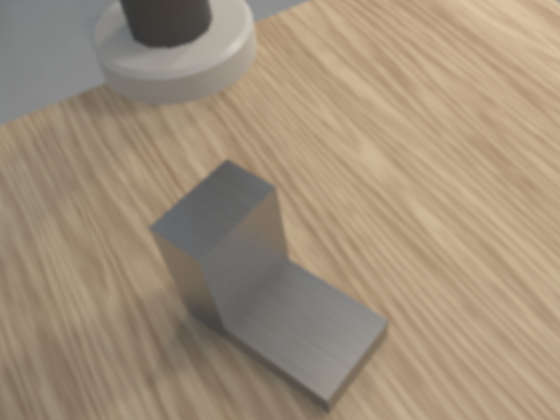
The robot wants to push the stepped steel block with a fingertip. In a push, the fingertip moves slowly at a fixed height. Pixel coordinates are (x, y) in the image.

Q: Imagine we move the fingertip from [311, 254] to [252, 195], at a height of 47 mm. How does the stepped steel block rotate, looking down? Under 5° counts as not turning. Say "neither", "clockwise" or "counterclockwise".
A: counterclockwise
